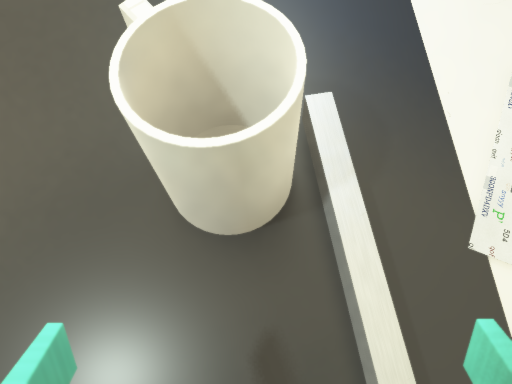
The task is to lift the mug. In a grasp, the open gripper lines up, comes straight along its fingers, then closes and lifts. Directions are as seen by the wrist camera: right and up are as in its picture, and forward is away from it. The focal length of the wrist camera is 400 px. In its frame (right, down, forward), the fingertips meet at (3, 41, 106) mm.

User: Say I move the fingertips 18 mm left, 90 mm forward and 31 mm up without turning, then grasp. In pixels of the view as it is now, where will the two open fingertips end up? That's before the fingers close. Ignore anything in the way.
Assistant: (119, 214) and (334, 210)

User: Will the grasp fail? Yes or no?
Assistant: Yes

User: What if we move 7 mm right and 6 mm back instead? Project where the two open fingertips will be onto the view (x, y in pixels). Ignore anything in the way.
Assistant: (85, 355) and (508, 352)

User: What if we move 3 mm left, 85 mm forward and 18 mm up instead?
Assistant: (147, 241) and (368, 238)

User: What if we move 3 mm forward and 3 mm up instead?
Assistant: (74, 332) and (464, 329)

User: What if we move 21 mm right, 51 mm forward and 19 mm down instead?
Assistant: (182, 344) and (452, 342)

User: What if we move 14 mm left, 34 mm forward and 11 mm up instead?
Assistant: (74, 279) and (376, 275)
